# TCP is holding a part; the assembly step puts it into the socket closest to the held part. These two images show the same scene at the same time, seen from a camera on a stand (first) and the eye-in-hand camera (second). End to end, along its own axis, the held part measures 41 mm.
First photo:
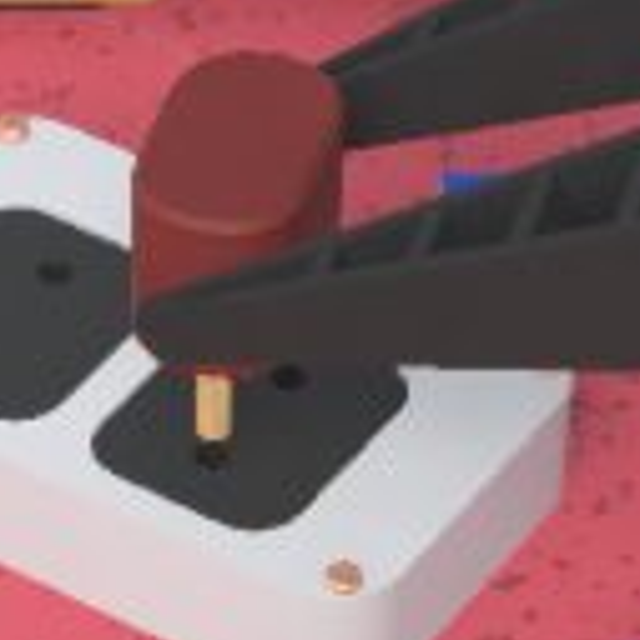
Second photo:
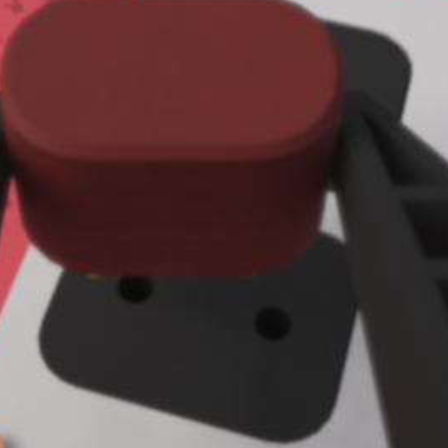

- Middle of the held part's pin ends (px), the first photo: (234, 385)
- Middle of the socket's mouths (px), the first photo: (250, 416)
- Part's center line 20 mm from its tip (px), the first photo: (236, 267)
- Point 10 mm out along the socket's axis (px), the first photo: (251, 359)
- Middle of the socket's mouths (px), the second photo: (203, 305)
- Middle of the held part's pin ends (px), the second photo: (171, 264)
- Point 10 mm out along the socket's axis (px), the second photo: (205, 267)
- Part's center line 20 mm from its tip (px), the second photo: (171, 178)
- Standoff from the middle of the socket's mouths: 8.7 mm
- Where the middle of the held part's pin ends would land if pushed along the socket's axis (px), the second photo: (171, 297)
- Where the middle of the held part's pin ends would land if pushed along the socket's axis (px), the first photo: (233, 435)
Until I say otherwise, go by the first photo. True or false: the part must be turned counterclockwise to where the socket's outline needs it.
False
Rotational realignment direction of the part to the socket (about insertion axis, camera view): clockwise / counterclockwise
clockwise
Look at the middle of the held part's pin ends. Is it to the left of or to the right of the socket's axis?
Left
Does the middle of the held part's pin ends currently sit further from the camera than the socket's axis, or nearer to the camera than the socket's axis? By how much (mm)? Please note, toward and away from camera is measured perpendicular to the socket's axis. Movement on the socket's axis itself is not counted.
3.8 mm nearer
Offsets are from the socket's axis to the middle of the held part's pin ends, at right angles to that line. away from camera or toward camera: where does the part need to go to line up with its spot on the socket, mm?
away from camera, 3.8 mm
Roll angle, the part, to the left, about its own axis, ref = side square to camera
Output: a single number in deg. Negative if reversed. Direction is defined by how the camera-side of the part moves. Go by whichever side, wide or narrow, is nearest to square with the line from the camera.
16
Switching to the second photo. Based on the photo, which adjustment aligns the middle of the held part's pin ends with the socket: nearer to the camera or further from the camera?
Nearer
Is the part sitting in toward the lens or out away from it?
out
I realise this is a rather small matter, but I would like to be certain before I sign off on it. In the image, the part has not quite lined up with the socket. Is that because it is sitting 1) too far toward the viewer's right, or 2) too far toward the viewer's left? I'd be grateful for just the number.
2
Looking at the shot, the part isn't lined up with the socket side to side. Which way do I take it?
Right
